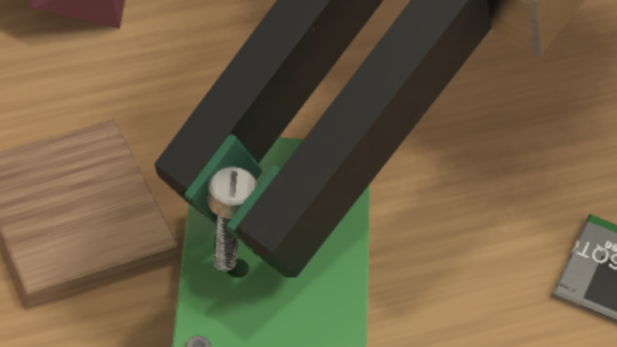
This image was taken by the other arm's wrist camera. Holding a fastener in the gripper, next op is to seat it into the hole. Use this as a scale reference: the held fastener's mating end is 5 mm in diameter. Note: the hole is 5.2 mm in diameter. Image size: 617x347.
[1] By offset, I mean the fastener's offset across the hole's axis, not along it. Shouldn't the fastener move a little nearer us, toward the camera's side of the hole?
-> No

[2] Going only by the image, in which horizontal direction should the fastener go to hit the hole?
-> Rightward

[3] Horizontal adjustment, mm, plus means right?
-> 2.9 mm

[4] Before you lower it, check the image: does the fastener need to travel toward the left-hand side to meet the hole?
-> No
